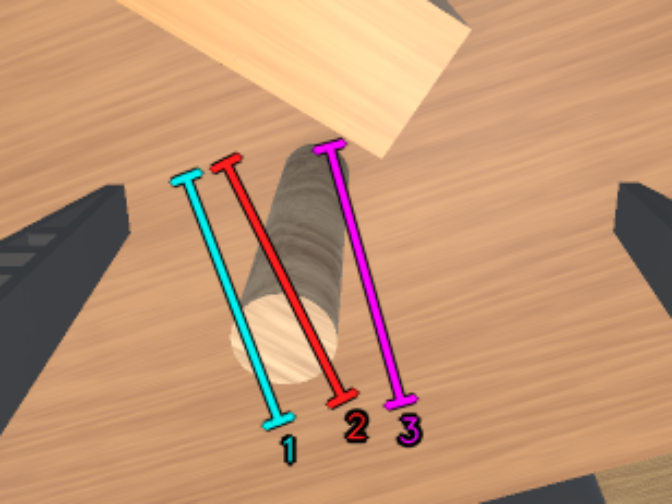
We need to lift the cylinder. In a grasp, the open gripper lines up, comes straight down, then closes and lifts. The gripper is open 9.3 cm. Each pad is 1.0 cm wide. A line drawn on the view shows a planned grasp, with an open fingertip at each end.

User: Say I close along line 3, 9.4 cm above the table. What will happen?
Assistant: The fingers miss it, and close on air.
